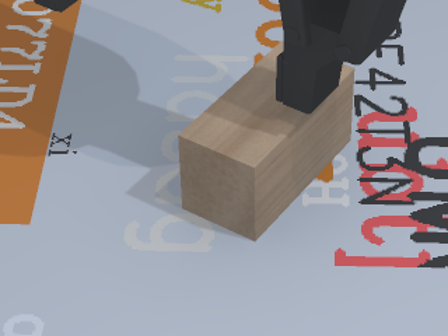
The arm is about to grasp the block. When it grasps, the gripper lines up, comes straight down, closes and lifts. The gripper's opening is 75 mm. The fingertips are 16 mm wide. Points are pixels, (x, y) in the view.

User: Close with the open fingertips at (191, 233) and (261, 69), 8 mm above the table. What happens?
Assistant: It slips out as the fingers close.
